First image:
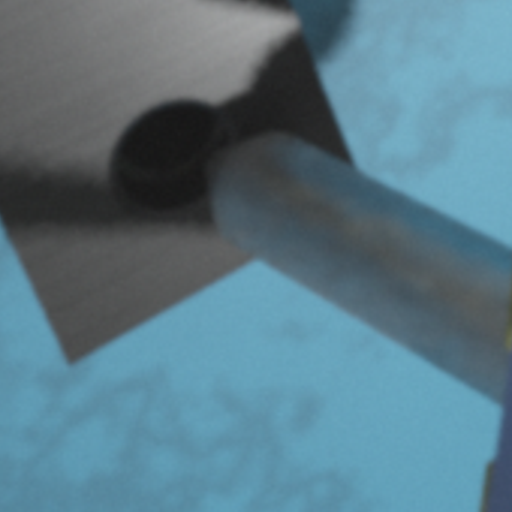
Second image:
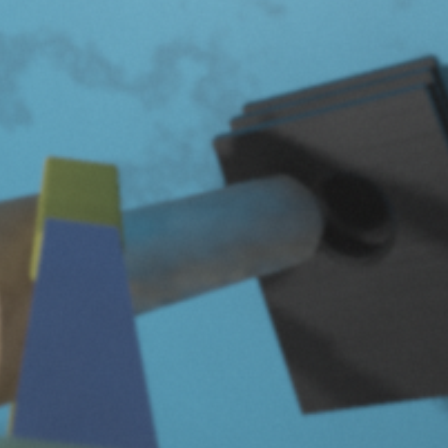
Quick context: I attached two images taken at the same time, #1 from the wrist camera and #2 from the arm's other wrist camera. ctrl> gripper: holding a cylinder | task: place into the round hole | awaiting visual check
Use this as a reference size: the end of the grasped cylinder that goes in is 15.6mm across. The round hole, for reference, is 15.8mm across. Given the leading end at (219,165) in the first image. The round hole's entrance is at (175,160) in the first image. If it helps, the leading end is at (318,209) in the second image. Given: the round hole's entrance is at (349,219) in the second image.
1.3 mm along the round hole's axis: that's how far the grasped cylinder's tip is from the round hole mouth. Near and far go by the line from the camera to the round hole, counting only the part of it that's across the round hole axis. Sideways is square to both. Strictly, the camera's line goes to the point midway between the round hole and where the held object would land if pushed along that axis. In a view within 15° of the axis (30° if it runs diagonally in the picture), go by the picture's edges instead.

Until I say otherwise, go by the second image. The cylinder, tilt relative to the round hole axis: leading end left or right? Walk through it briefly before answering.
Leading end at (318,209)
50 mm back along its center line: (125,263)
If it were straight, that would be at (259,337)
The difference has a component of 158.6 px left
At about 6.72 px/mm, that's 158.6 / 6.72 = 23.6 mm
Its back end leans asin(23.6 / 50) = 28° that way, so its leading end points right
=> Right
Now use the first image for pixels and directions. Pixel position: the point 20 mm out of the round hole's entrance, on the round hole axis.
(192,224)
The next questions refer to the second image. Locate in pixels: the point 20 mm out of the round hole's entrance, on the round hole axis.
(333,262)
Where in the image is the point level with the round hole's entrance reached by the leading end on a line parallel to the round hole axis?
(319,207)
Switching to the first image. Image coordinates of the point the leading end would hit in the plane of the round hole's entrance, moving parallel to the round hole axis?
(217,161)
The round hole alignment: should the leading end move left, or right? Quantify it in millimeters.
5.4 mm left
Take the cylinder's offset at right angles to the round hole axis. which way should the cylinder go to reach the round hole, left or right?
left
